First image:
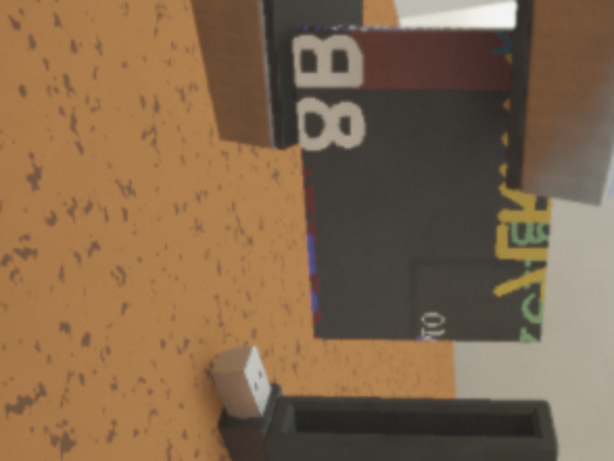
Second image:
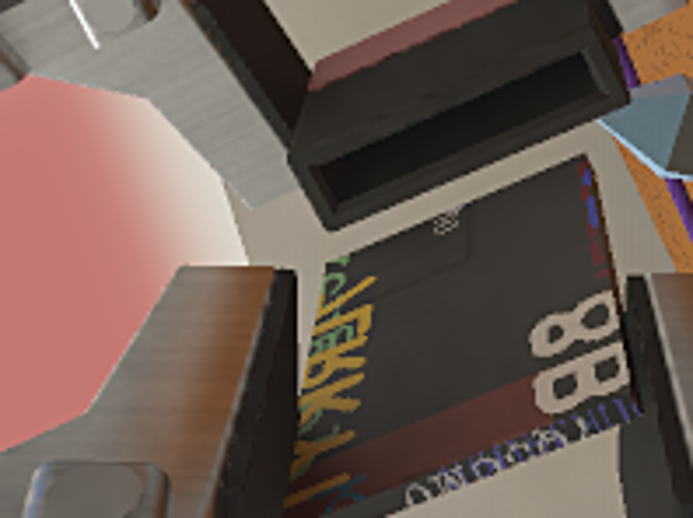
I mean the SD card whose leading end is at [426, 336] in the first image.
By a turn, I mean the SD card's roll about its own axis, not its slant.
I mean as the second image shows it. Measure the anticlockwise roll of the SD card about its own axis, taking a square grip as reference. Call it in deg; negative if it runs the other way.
26
